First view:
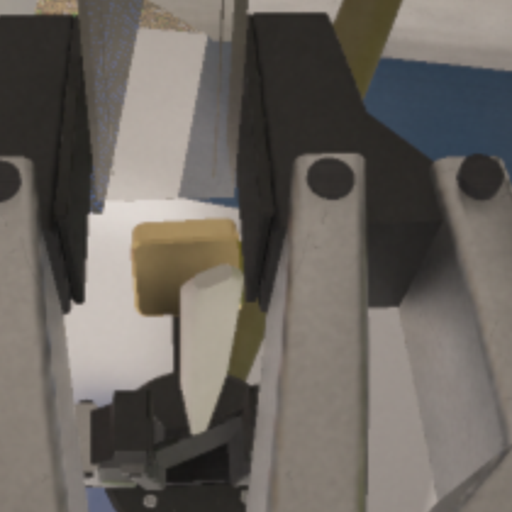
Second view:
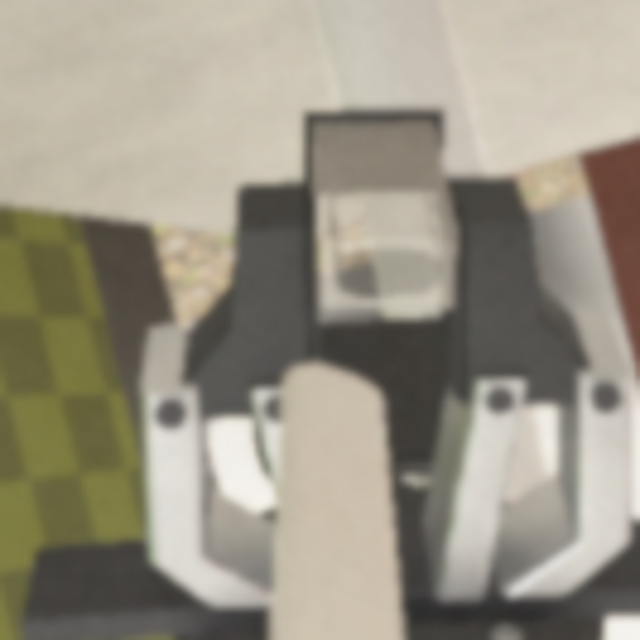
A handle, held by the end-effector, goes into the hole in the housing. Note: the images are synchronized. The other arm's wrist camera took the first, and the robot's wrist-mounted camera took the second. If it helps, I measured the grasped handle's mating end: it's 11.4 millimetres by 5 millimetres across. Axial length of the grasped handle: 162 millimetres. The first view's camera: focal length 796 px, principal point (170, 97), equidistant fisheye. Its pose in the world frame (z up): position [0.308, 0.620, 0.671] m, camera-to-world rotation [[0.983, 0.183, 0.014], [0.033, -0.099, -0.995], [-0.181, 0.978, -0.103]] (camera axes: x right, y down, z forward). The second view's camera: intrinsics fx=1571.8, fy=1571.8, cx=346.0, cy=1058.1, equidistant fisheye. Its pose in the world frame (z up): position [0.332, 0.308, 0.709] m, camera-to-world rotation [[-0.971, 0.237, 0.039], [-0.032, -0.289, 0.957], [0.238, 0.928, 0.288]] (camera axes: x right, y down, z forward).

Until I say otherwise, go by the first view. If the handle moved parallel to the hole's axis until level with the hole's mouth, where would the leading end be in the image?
(221, 149)
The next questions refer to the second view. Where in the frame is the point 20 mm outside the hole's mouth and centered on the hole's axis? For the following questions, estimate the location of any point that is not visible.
(396, 355)
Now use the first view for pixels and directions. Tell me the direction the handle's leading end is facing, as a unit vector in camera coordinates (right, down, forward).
[-0.01, -0.59, -0.81]
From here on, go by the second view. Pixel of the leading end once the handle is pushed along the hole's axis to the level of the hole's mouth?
(325, 251)
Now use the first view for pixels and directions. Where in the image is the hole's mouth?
(164, 169)
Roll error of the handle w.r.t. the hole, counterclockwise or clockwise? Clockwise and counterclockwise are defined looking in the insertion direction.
Clockwise
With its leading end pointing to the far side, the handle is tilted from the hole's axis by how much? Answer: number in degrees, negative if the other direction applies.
-12
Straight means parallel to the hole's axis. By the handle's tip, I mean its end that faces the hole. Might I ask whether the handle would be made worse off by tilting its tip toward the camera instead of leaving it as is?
Yes
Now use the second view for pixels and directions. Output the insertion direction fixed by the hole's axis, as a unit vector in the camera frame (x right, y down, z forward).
[-0.04, -0.86, 0.51]
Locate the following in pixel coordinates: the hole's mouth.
(387, 273)
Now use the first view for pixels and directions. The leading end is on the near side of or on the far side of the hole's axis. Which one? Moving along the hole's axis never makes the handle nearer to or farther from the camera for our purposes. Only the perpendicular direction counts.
Far side
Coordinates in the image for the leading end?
(213, 276)
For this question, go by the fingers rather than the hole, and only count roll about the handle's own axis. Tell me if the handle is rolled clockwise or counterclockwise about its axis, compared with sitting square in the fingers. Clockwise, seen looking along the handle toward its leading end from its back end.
Clockwise
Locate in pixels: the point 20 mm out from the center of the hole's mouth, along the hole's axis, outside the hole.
(165, 258)
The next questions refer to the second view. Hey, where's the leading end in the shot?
(332, 381)
